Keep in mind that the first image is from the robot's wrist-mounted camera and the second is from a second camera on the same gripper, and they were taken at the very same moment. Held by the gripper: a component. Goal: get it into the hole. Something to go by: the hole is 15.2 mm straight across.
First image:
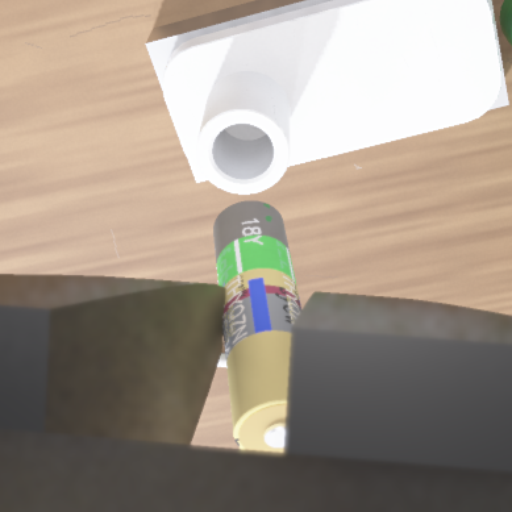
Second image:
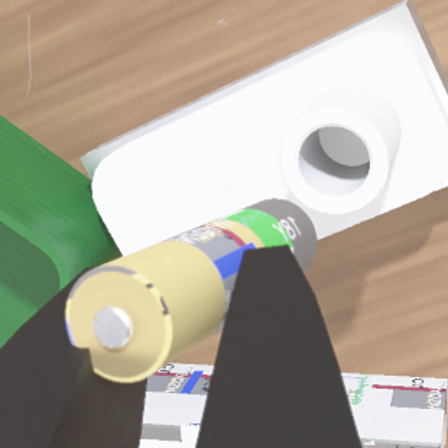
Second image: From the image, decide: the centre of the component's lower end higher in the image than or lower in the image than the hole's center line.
Lower
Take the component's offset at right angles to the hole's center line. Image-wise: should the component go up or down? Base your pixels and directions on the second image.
Up
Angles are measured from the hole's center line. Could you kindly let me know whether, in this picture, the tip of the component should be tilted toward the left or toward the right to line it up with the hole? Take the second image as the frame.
The tip should be tilted toward the left.
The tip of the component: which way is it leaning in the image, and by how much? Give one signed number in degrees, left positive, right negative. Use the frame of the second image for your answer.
-9°
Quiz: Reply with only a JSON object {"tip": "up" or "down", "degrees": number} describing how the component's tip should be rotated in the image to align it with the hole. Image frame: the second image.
{"tip": "up", "degrees": 8}
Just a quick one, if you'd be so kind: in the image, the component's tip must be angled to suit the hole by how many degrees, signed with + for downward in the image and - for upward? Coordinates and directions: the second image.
-8°
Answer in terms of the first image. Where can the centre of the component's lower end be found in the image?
(248, 227)
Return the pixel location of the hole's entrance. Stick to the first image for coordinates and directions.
(242, 153)
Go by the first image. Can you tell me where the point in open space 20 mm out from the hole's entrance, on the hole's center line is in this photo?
(238, 191)
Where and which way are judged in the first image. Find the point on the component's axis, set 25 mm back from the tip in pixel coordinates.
(262, 316)
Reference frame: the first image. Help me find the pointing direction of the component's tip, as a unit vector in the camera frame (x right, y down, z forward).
[-0.15, -0.60, 0.78]
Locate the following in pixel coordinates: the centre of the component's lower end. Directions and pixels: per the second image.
(278, 239)
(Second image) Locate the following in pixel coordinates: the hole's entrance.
(333, 162)
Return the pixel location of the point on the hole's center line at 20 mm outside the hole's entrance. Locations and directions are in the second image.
(315, 191)
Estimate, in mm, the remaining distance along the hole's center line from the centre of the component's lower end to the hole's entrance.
39.4 mm
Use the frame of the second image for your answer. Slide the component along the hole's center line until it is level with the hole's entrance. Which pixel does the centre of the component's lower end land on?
(320, 174)
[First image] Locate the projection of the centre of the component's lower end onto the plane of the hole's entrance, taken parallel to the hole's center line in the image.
(255, 145)
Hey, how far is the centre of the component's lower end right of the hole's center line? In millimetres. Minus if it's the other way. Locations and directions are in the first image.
+2.8
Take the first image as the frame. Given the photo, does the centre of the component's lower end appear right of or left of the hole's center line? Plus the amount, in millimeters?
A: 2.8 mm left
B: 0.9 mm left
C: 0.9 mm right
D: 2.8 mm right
D
